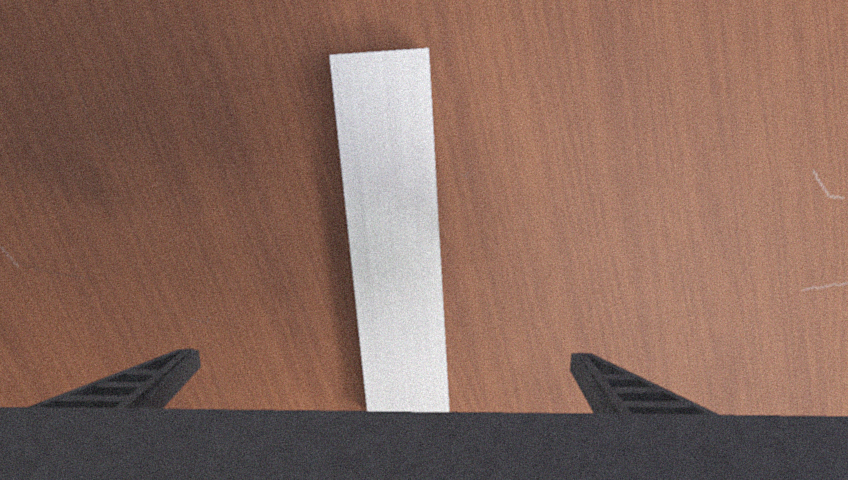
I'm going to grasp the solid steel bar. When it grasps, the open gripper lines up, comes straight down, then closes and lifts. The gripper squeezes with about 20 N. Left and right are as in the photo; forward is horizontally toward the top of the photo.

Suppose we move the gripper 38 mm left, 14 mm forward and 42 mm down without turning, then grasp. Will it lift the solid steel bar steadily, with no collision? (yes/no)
no

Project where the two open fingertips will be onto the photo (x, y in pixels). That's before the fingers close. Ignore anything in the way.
(139, 255) and (417, 257)

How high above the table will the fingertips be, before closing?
10 mm

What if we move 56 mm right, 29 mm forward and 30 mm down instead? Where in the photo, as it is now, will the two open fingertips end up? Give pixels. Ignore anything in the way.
(426, 218) and (739, 220)

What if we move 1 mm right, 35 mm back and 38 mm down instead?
(267, 395) and (531, 398)

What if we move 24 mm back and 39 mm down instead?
(262, 364) and (530, 367)

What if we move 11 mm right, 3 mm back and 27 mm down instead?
(278, 324) and (579, 327)

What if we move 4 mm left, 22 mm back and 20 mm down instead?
(228, 389) and (531, 392)

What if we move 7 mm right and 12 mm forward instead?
(224, 311) and (603, 315)

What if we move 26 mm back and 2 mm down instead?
(215, 444) and (560, 448)
